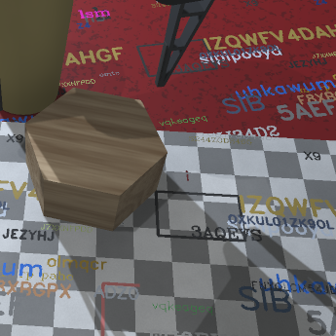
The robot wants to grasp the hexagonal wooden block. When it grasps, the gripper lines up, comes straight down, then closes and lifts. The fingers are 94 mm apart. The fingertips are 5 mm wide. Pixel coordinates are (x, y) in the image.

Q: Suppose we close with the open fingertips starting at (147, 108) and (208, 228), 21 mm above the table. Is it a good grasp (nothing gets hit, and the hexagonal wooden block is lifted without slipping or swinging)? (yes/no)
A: no
